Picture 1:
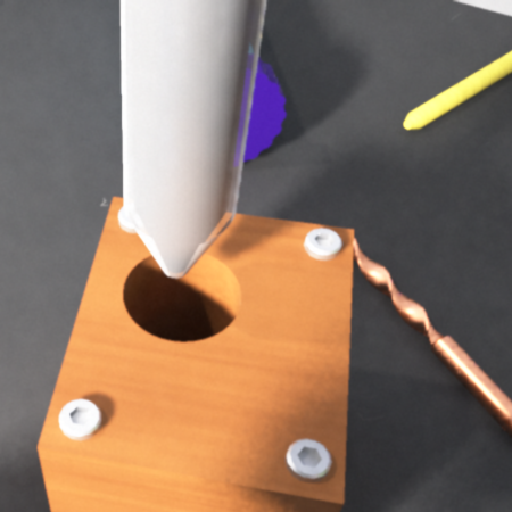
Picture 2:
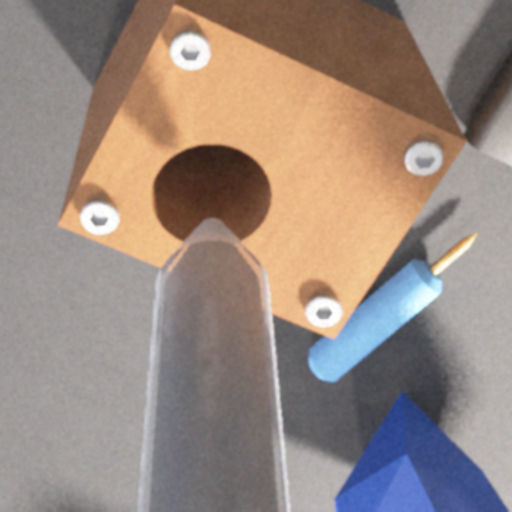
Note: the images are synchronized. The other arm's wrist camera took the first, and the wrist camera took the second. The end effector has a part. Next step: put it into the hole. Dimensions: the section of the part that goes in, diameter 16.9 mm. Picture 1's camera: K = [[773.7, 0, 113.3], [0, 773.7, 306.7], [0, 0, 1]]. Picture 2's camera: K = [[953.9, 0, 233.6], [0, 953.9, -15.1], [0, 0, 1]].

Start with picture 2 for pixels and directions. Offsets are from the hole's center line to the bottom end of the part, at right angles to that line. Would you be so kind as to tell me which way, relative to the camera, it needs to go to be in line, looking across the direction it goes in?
Toward the camera
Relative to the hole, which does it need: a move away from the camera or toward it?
toward
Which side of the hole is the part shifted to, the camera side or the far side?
The far side, 1.4 mm.
